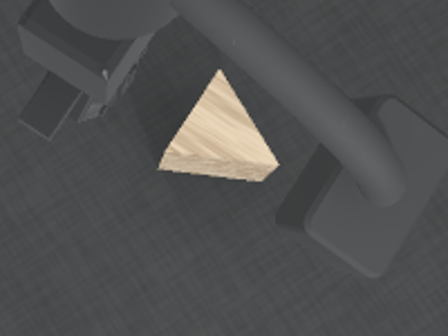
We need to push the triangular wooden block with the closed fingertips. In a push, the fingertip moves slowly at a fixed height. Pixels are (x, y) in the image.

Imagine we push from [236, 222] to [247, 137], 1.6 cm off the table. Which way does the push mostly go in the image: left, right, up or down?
up

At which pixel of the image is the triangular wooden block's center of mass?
[214, 138]

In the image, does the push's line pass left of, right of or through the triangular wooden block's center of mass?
Right of it

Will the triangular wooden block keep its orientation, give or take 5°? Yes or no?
No
